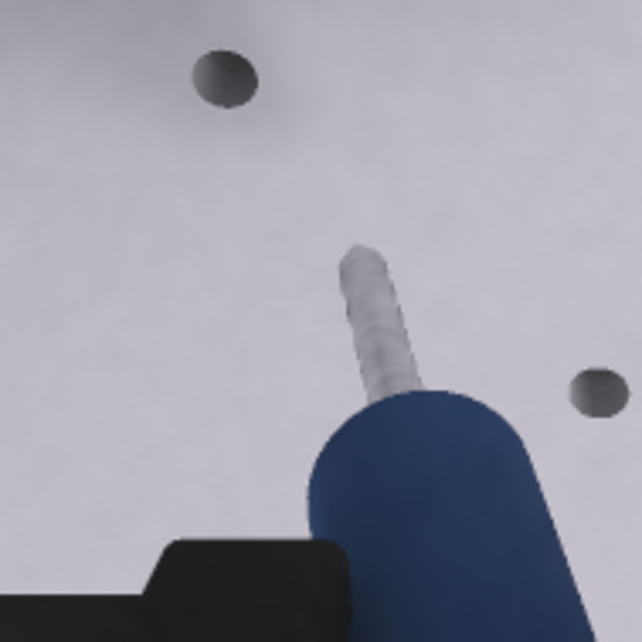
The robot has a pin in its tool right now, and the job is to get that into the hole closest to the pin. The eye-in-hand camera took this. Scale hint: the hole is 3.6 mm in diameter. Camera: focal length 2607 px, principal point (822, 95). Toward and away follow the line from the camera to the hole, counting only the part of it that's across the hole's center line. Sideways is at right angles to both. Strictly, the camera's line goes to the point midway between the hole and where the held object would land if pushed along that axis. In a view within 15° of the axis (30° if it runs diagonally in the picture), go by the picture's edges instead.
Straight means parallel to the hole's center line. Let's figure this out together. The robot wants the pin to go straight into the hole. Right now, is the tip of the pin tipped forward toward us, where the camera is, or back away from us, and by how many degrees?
Back away from us, 16 degrees.
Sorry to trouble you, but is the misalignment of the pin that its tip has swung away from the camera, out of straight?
Yes
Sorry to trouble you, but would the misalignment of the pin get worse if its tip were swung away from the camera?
Yes
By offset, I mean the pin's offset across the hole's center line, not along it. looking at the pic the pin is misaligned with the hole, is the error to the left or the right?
to the right
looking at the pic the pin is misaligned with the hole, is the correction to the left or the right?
to the left
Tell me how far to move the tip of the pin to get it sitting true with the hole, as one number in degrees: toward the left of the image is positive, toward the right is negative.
-9°
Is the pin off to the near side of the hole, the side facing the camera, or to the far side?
far
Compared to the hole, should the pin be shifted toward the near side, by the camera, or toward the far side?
Toward the near side, 1.5 mm.
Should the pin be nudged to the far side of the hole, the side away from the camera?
No
